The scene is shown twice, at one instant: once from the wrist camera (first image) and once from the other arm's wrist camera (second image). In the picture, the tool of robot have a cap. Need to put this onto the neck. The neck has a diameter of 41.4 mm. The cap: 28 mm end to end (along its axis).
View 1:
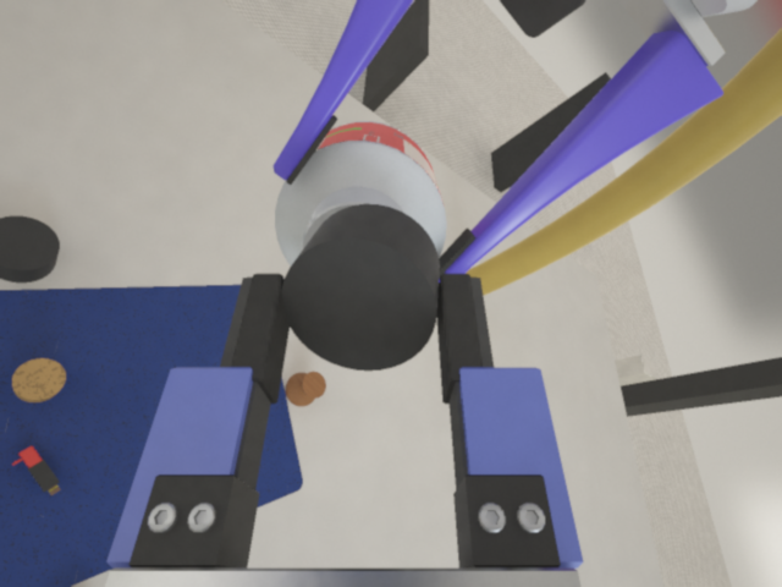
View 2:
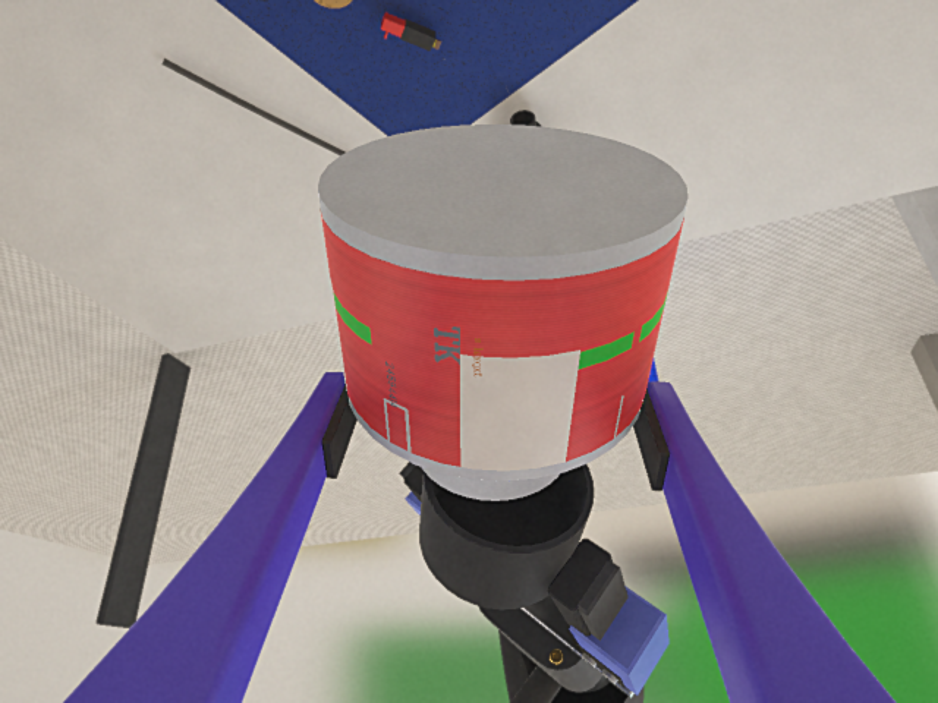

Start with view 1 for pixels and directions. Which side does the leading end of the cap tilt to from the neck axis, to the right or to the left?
right

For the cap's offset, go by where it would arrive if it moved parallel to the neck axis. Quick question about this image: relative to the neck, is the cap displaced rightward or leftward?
It's displaced rightward.

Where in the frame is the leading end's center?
(373, 267)

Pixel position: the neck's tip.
(356, 256)

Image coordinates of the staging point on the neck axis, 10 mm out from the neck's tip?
(354, 269)

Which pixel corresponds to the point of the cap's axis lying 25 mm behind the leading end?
(359, 305)

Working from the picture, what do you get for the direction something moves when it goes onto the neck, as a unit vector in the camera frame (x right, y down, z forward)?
[0.00, -0.52, 0.86]

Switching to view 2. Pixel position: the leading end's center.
(509, 476)

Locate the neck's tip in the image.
(491, 442)

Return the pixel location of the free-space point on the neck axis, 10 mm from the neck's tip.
(490, 469)

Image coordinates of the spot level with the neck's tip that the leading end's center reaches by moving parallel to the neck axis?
(510, 454)

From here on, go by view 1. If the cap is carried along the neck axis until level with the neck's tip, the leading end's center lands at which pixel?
(374, 256)
